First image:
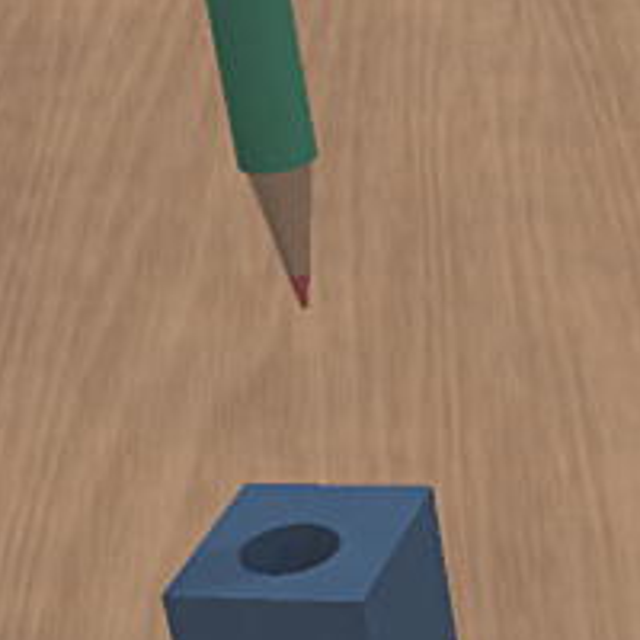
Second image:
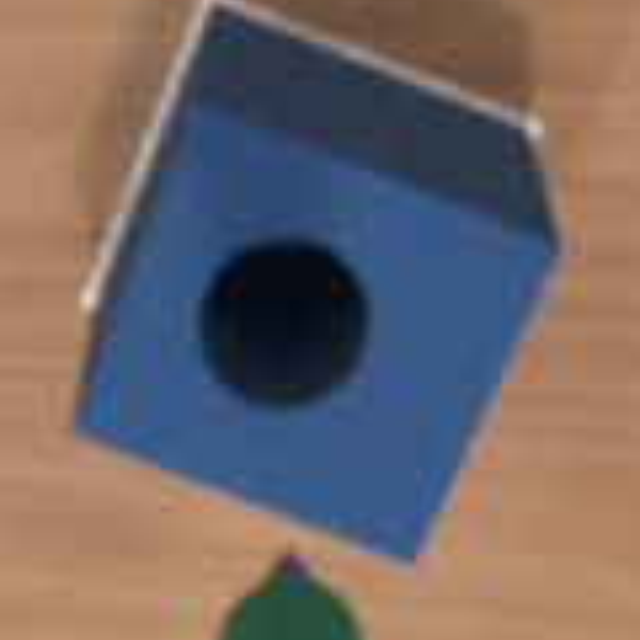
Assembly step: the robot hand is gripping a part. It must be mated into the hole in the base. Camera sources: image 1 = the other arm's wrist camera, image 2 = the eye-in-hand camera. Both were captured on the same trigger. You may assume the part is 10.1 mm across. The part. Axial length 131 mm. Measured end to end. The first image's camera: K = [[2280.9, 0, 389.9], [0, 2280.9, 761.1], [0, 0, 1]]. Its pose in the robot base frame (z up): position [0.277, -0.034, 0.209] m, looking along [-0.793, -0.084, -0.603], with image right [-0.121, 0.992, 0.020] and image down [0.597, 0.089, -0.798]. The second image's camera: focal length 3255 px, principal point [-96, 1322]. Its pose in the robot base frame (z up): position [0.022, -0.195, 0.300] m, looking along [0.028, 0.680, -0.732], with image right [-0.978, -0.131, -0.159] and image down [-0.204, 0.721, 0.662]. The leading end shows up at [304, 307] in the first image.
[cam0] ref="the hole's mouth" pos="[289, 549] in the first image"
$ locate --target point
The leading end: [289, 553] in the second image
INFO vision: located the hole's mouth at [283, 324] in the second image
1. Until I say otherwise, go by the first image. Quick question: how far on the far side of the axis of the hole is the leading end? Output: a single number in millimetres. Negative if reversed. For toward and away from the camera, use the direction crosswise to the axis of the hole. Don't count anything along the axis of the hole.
0.4
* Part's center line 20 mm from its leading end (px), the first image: [277, 156]
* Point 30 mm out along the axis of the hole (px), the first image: [248, 345]
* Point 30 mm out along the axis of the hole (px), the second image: [282, 434]
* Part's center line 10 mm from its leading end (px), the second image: [289, 599]
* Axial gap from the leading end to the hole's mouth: 33.4 mm
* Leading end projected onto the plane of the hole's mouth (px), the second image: [290, 420]
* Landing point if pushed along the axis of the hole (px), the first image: [346, 536]
